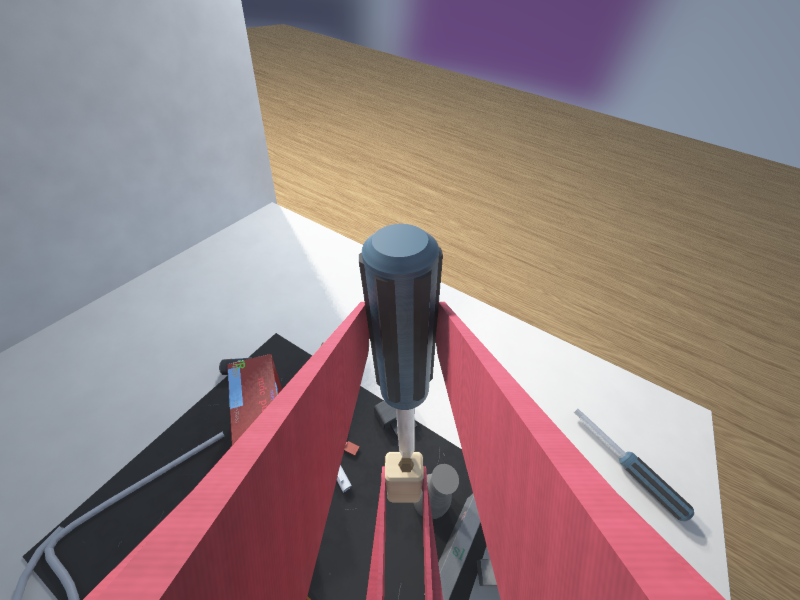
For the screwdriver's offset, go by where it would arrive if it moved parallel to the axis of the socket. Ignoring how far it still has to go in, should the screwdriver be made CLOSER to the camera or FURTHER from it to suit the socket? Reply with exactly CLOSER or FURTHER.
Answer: CLOSER
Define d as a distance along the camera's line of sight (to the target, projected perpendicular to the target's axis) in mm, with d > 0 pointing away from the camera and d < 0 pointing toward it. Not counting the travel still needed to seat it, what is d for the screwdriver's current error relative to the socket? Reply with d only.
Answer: 6.1
